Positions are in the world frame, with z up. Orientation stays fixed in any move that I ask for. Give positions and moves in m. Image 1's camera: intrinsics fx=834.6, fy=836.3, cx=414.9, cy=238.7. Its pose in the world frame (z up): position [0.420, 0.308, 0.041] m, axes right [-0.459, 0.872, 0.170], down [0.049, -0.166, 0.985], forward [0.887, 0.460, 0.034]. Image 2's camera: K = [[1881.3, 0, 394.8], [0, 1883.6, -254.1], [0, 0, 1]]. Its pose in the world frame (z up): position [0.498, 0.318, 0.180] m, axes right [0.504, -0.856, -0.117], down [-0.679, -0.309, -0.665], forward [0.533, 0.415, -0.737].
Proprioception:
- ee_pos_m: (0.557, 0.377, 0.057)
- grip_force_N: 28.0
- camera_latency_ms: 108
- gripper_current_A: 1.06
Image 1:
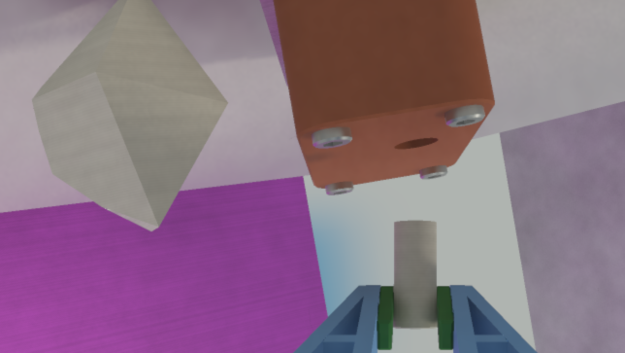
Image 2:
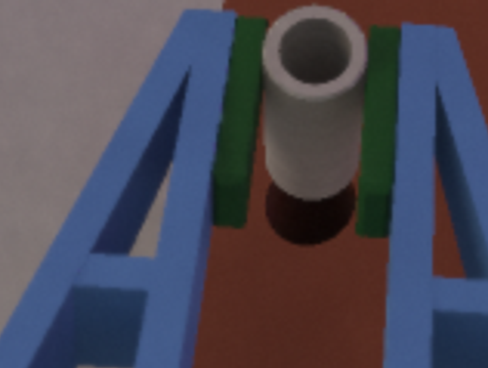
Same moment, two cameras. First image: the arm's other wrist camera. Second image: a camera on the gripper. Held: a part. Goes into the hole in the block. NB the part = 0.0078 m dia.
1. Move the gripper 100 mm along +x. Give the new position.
(0.657, 0.377, 0.057)
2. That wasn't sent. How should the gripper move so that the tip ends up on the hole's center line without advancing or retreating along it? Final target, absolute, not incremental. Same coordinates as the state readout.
(0.557, 0.380, 0.057)
